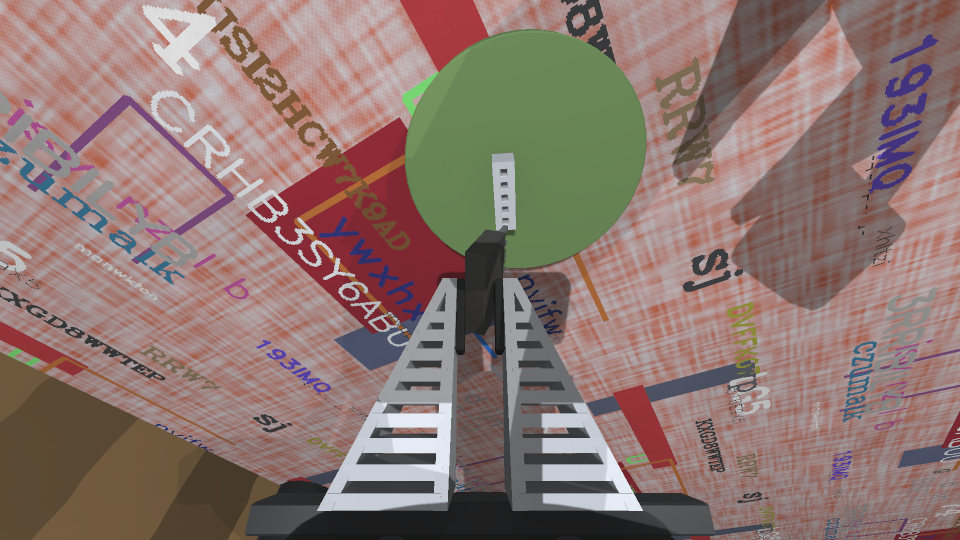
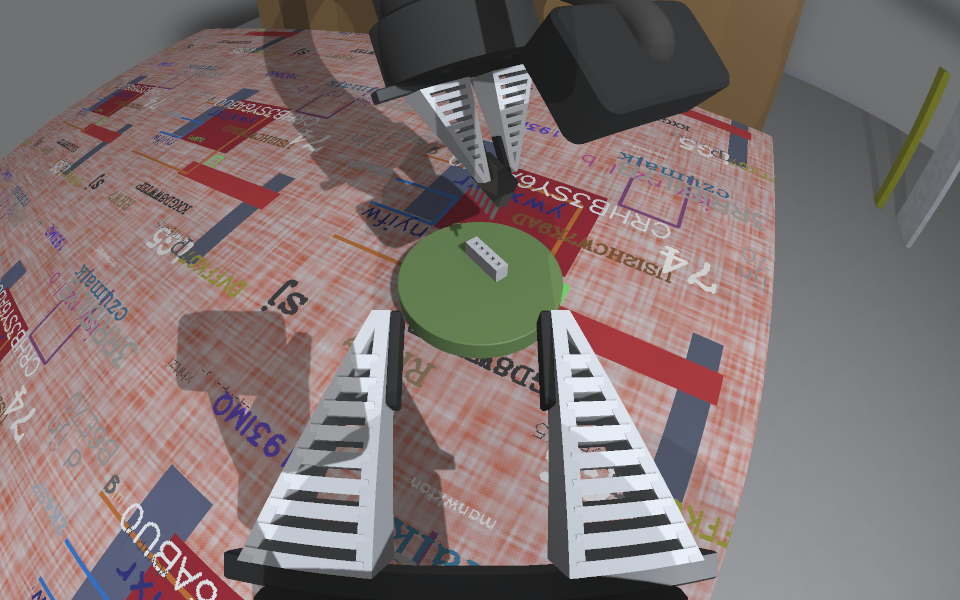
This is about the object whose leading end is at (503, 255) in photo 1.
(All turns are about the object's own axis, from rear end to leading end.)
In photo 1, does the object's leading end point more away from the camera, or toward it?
away
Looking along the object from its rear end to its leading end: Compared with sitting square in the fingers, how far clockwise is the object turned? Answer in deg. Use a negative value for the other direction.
1
